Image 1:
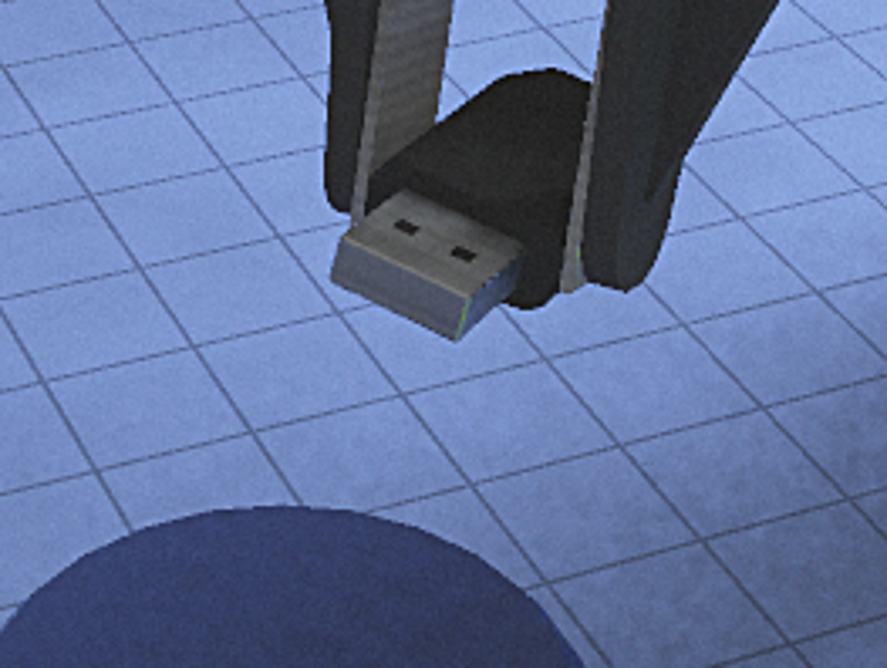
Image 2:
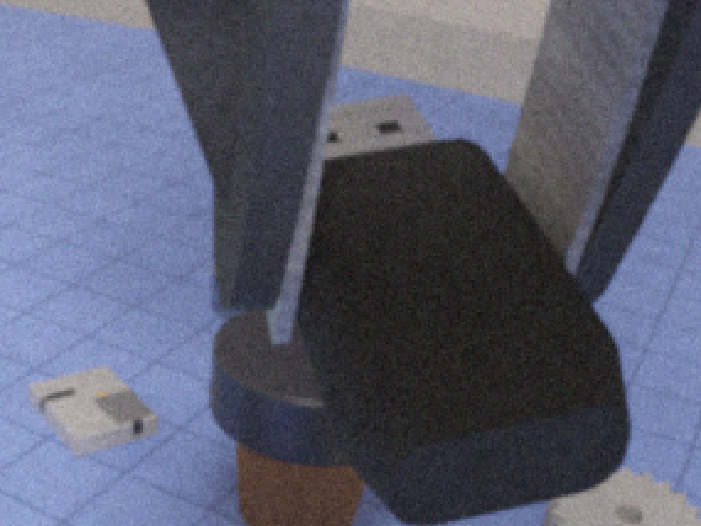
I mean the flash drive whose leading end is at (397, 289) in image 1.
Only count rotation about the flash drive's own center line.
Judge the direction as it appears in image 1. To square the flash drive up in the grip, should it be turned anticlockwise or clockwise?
Anticlockwise
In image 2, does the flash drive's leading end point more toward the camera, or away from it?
Away
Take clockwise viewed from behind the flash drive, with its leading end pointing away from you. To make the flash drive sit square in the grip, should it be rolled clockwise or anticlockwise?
Clockwise
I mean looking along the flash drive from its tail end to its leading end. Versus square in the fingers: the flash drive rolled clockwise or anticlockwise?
Anticlockwise
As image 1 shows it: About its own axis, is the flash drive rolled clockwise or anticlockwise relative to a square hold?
Clockwise
